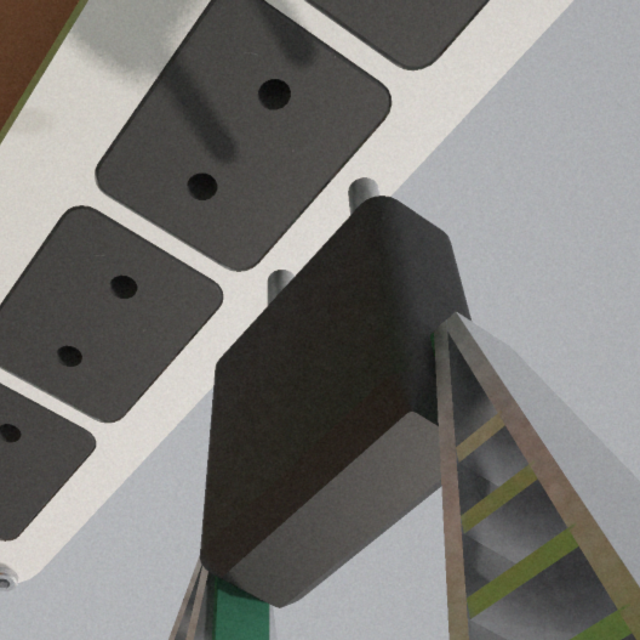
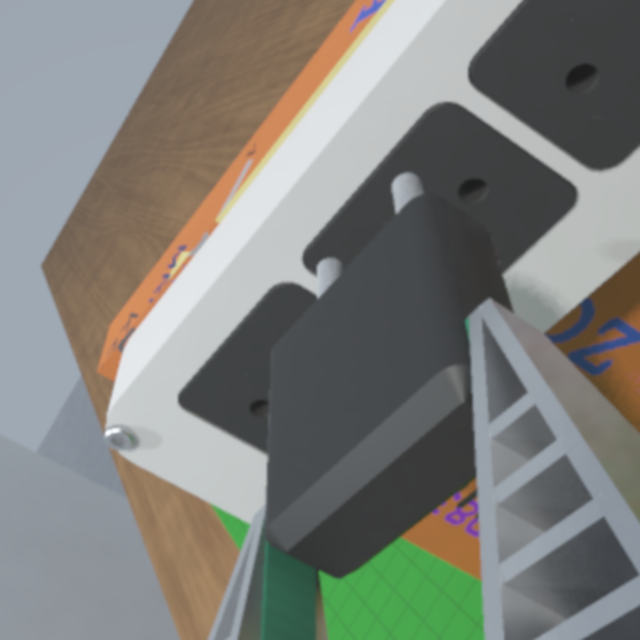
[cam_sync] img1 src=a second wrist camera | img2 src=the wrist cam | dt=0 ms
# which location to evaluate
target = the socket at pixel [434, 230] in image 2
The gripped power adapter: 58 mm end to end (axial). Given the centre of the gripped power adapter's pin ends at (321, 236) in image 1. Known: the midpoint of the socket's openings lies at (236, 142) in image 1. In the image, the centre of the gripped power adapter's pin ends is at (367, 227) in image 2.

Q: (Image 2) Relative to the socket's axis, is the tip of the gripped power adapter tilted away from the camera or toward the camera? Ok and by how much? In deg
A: Toward, 0.8 degrees
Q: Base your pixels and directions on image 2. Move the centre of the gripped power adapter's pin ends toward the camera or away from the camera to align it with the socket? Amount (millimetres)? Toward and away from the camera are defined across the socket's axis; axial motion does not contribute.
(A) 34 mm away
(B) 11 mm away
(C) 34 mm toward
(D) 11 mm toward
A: B
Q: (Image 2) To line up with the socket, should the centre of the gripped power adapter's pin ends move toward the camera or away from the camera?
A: Away
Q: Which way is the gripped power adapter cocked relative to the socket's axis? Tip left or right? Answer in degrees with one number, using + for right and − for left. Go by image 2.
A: -0.4
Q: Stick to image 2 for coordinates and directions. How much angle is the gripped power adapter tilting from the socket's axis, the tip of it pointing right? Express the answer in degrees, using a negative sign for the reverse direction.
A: -0.4
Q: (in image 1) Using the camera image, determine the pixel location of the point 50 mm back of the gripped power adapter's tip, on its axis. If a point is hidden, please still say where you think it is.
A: (336, 466)
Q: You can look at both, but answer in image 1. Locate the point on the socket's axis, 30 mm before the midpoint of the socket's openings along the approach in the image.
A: (231, 242)
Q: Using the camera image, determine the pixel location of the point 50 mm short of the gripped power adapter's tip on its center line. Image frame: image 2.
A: (390, 448)
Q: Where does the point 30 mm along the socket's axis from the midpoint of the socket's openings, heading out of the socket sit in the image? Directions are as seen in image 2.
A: (455, 333)
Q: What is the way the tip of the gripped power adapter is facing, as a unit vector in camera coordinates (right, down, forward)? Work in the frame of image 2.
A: [0.10, -0.62, 0.78]
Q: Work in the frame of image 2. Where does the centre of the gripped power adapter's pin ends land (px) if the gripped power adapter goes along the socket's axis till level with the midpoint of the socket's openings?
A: (363, 186)
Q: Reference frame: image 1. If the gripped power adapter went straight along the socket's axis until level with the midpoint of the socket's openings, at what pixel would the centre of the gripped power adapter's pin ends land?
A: (317, 192)
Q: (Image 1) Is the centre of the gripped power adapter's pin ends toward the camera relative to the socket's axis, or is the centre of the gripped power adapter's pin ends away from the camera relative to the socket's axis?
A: Away
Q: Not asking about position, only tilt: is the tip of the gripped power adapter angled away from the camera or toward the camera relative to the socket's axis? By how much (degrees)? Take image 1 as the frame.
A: Away, 0.7 degrees
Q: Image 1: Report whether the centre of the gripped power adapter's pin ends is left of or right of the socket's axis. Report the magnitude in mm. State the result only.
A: Right, 12 mm
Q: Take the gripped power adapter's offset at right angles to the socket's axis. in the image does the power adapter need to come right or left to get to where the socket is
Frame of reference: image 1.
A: left
